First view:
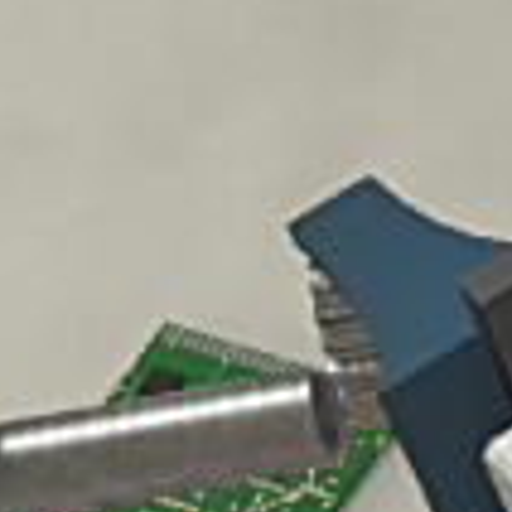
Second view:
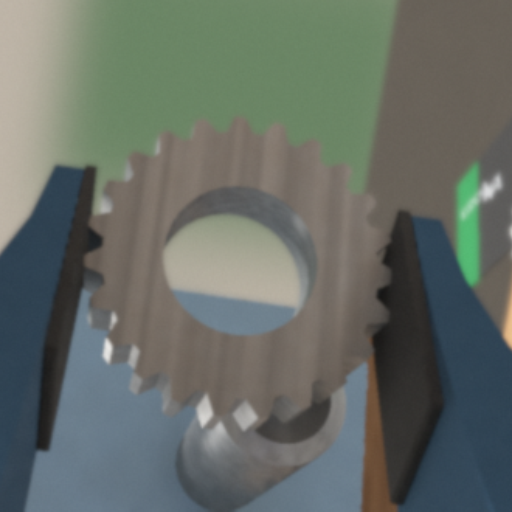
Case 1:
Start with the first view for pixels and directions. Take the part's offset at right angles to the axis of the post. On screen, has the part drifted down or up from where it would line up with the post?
Up

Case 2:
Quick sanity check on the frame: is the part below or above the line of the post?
Above
